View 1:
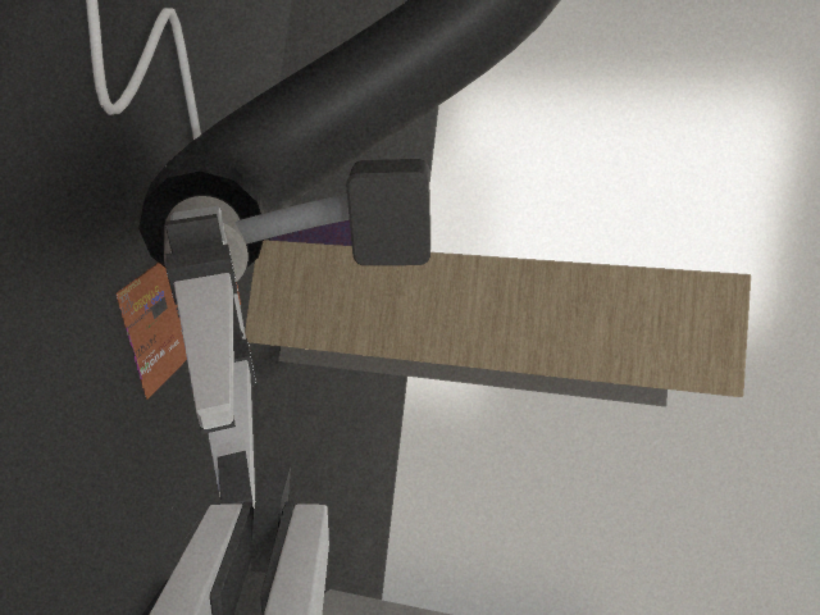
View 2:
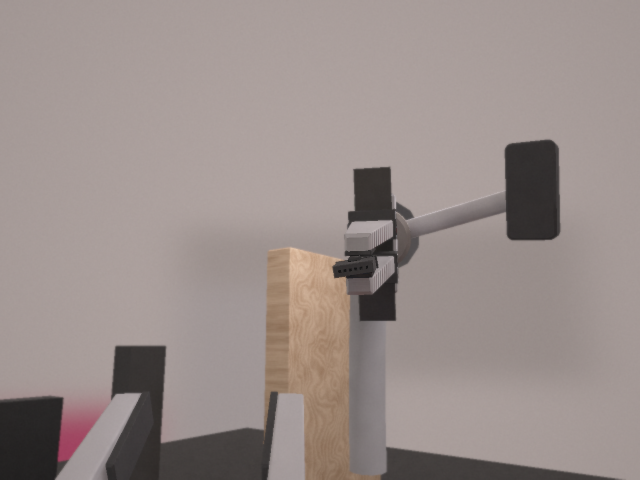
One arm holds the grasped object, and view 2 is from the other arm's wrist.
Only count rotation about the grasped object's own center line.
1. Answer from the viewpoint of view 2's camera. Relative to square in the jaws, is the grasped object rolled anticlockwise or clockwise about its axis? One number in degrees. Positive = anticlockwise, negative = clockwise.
7.4

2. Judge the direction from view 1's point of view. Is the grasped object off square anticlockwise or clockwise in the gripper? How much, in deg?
7.4 degrees clockwise
